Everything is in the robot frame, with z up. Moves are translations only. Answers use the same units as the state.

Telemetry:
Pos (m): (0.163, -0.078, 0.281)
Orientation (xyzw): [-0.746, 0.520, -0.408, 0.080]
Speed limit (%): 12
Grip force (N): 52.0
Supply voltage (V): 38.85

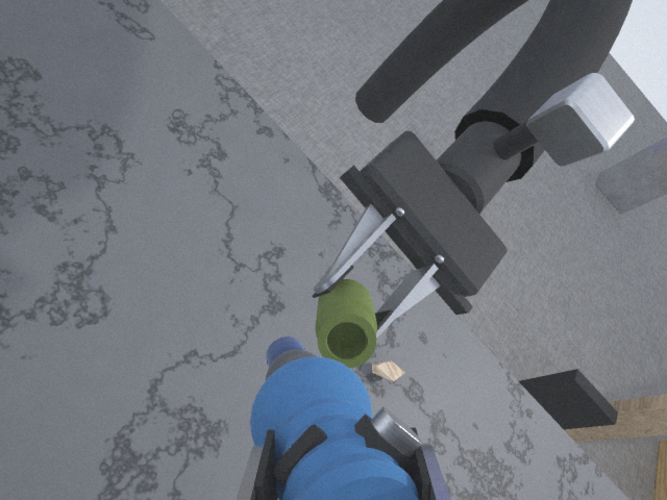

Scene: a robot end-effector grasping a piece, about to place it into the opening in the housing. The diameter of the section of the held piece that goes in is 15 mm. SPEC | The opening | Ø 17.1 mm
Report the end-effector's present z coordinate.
0.281
